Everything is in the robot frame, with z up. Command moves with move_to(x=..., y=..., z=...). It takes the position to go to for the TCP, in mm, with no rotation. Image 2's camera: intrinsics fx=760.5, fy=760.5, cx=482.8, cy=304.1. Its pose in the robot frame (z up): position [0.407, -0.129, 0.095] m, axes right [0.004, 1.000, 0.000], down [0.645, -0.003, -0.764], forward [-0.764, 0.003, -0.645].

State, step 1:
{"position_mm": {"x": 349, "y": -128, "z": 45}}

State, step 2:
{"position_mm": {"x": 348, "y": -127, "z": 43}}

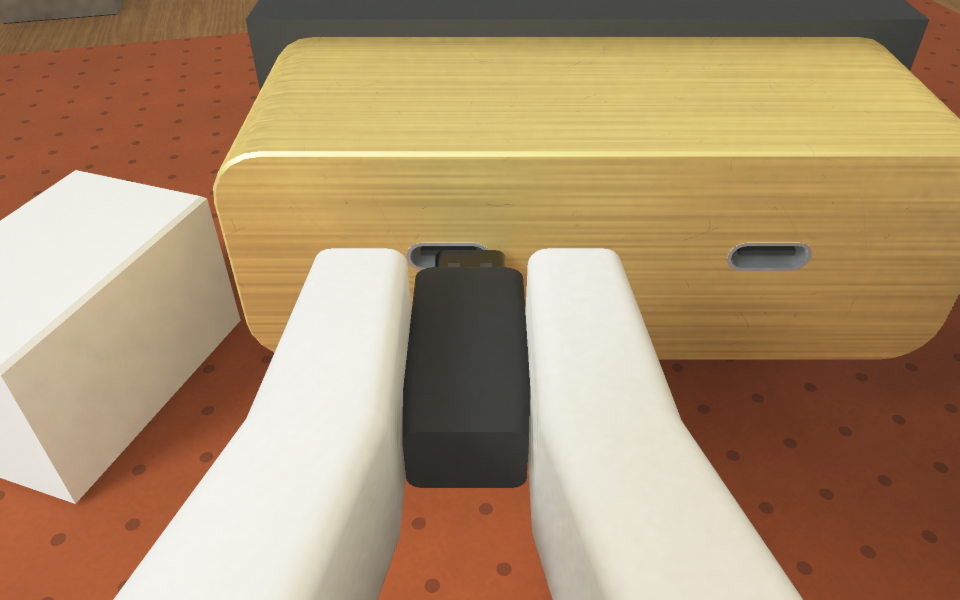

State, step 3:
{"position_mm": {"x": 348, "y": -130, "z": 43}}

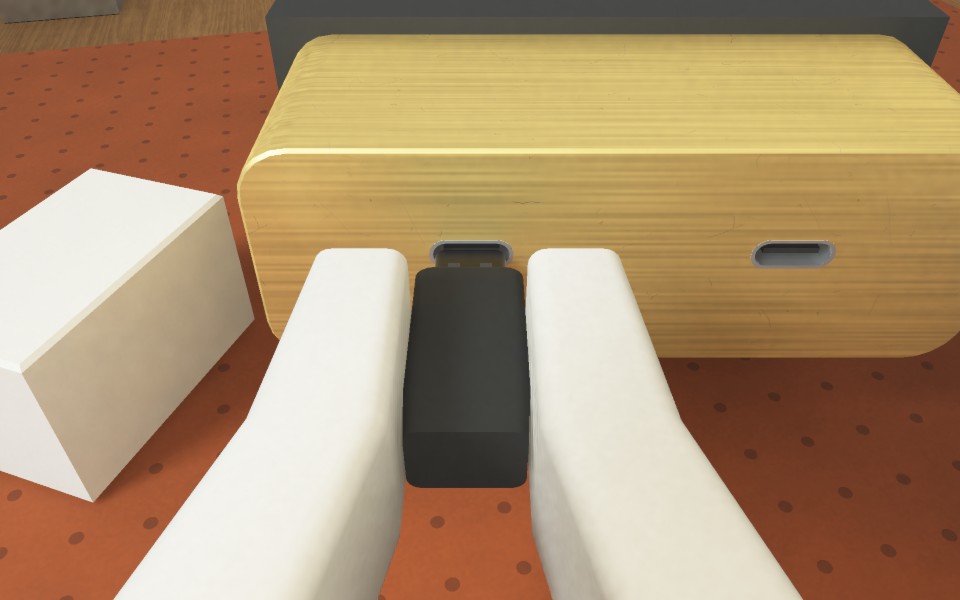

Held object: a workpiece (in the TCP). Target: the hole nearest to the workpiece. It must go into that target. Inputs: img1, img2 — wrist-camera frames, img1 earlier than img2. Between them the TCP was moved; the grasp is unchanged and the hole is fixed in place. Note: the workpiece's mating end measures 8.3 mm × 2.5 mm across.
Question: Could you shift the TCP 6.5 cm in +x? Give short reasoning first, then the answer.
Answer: Now at {"x": 348, "y": -130, "z": 43}
Move by {"x": 65, "y": 0, "z": 0}
x: 348 + 65 = 413
y: -130 + 0 = -130
z: 43 + 0 = 43
Answer: move_to(x=413, y=-130, z=43)
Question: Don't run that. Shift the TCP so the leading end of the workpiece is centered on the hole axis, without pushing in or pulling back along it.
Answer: move_to(x=348, y=-130, z=43)
